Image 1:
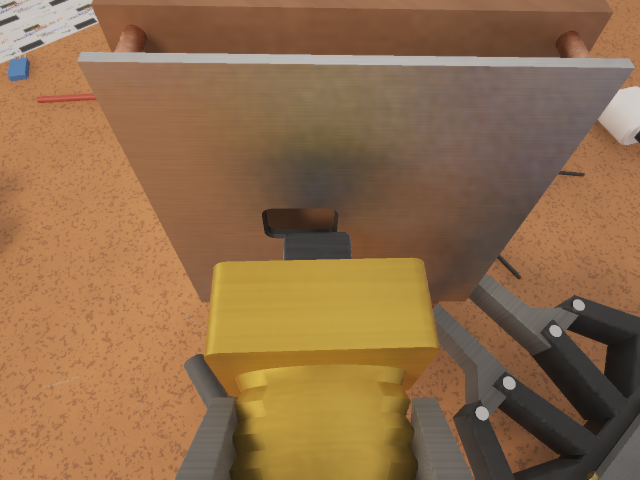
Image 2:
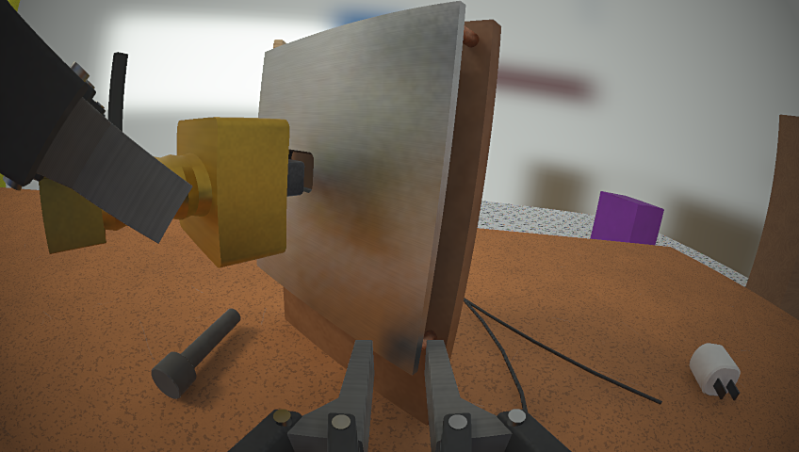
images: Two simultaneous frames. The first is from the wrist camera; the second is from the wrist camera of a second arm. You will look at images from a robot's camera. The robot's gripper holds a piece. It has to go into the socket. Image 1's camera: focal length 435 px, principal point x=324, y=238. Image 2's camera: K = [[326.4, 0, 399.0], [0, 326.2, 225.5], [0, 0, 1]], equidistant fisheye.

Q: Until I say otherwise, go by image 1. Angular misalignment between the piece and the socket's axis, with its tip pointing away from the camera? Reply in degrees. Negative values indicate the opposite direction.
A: -0.1

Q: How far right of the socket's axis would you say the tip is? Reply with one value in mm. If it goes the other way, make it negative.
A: 4.9

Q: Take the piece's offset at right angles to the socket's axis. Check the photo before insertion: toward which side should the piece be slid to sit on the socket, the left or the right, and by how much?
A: The left, 4.9 mm

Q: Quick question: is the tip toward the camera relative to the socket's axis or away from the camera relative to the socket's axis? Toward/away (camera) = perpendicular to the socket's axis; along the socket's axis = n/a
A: Away
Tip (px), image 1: x=316, y=243
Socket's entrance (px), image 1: x=300, y=224
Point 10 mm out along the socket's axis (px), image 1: x=300, y=252
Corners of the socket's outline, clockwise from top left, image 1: x=264, y=210, x=335, y=210, x=333, y=236, x=268, y=236
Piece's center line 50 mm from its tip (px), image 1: x=323, y=423
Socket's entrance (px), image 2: x=297, y=170
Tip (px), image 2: x=290, y=175
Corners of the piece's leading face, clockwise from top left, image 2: x=279, y=157, x=304, y=162, x=303, y=194, x=278, y=186
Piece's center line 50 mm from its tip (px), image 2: x=160, y=187
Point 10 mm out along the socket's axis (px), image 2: x=276, y=171
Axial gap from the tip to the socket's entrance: 6.1 mm
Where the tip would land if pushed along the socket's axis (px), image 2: x=304, y=174
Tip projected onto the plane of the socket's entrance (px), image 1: x=316, y=226
